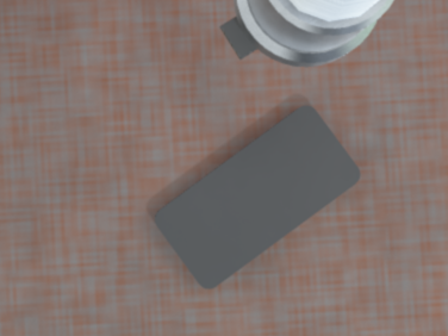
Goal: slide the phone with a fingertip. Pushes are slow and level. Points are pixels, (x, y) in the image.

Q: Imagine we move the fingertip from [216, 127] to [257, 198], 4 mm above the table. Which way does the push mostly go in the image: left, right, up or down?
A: down

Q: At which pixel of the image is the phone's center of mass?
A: [257, 196]

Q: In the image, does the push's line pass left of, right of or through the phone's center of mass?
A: Through it

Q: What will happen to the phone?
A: It slides along with almost no turn.
